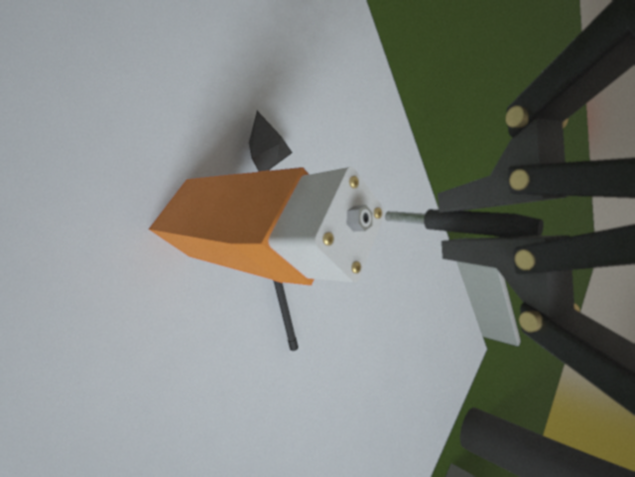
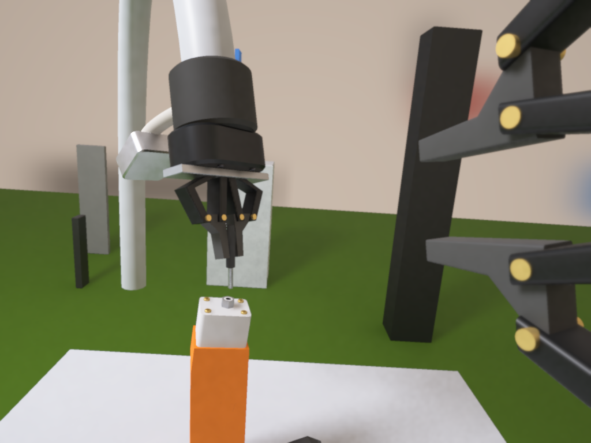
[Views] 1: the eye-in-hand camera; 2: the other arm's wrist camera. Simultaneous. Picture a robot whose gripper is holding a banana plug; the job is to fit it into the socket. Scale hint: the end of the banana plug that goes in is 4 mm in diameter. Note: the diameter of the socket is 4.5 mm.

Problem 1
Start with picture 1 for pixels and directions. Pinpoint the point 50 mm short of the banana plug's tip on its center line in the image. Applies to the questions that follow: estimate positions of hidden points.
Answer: (532, 227)
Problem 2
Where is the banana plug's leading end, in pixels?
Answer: (386, 216)
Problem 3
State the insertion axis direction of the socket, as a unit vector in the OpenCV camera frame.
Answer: [-0.73, 0.00, 0.68]
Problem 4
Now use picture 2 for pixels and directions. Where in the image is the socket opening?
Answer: (228, 298)
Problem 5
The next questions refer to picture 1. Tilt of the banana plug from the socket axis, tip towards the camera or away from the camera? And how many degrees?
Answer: Away, 5°
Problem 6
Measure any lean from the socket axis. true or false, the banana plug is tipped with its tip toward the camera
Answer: false
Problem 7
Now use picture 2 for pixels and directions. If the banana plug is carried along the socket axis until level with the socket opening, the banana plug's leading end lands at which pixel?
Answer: (229, 299)
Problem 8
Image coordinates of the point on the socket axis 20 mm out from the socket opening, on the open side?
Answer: (231, 275)
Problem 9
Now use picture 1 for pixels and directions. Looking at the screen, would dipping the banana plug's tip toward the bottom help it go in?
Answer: Yes
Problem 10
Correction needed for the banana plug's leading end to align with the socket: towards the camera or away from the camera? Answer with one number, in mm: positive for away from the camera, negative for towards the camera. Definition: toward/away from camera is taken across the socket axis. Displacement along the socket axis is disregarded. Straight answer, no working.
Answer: -0.5
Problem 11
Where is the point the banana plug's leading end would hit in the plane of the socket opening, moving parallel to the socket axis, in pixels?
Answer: (366, 217)
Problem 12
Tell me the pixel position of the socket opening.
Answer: (365, 218)
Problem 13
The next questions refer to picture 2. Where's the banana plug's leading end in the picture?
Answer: (230, 288)
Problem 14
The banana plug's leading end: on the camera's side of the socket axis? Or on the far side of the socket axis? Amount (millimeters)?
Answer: Camera's side, 0.1 mm
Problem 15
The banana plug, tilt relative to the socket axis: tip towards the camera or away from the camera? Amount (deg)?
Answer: Away, 2°
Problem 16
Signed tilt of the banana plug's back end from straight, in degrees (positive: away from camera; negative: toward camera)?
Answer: -2°
